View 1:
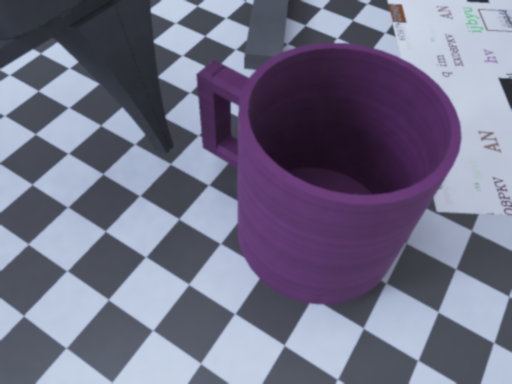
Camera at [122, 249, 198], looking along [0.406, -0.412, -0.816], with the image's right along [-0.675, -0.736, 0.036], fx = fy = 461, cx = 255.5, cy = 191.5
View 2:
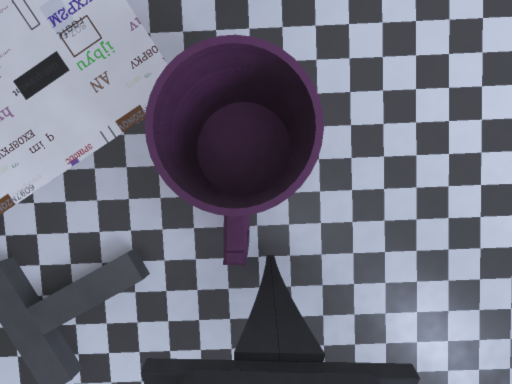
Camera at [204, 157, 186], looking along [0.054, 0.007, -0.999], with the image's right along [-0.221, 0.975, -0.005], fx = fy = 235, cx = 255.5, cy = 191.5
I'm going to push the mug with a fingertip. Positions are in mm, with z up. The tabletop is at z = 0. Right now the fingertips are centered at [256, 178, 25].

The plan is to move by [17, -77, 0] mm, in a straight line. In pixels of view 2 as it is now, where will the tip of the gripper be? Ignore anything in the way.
[158, 257]

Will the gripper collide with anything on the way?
No

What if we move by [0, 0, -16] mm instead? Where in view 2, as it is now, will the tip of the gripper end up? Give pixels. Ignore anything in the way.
[268, 251]

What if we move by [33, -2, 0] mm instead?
[256, 302]
